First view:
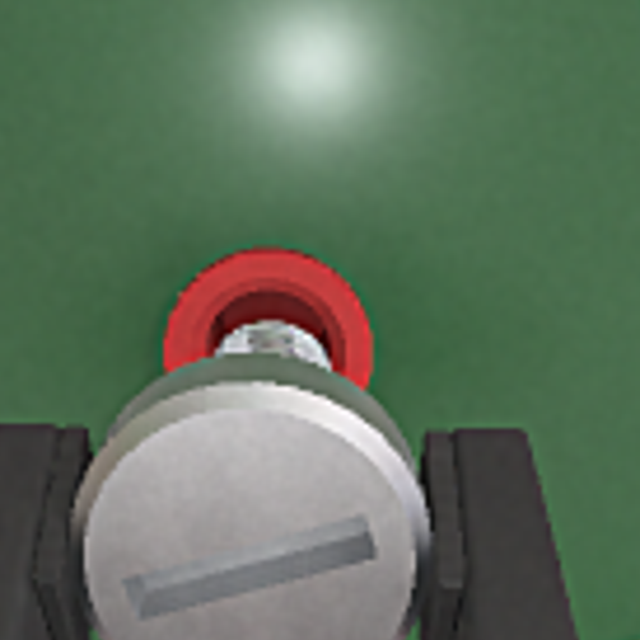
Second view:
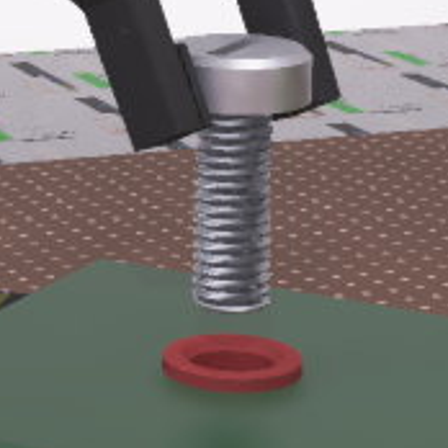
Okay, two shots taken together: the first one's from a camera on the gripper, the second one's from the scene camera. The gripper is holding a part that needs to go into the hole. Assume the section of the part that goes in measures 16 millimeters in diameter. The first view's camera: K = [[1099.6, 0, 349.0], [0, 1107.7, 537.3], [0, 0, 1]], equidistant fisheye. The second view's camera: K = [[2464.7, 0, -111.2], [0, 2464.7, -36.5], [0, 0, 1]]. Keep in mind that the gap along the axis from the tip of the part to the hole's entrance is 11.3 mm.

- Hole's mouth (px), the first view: (267, 355)
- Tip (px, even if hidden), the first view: (271, 379)
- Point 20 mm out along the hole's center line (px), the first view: (260, 399)
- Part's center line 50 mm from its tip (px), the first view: (250, 549)
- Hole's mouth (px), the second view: (232, 354)
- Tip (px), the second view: (230, 302)
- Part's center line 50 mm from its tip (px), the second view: (235, 64)
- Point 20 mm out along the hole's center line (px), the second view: (234, 260)
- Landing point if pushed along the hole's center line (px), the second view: (229, 355)
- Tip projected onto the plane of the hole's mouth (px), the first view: (274, 356)

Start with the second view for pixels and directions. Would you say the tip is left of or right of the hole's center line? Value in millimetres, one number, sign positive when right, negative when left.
-0.7
